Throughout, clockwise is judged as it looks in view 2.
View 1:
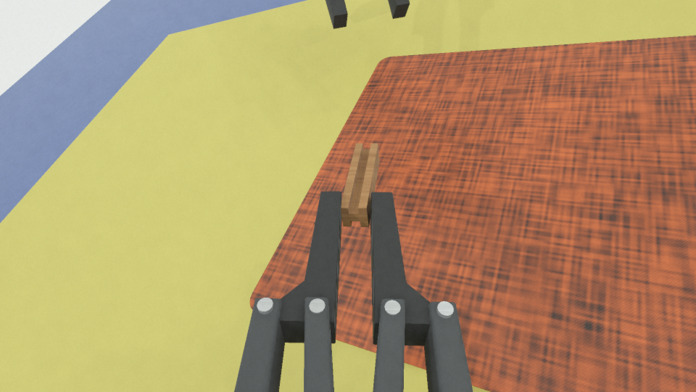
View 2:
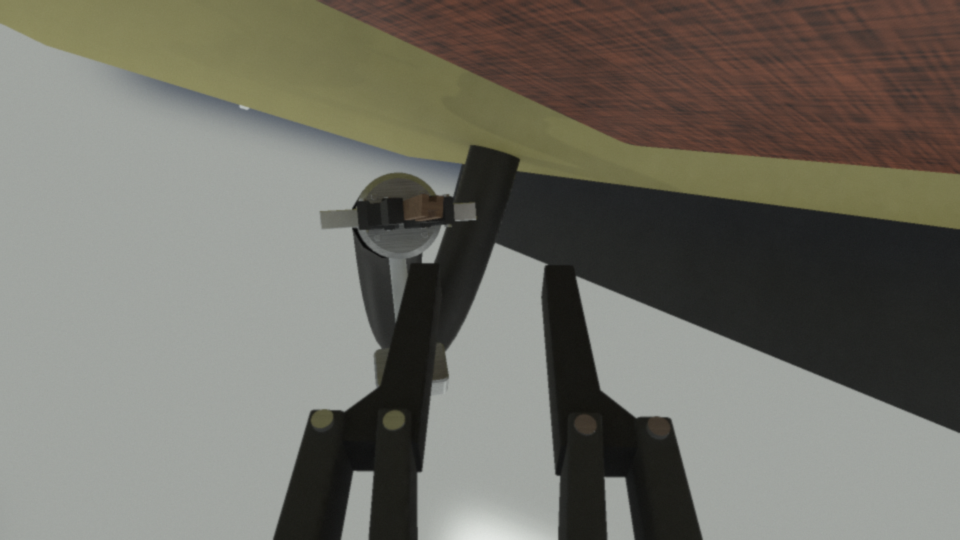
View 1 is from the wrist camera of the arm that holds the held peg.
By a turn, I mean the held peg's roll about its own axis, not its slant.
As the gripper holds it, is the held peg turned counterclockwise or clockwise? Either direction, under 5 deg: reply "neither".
Clockwise
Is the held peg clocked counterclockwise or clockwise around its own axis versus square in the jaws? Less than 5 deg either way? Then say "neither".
Clockwise
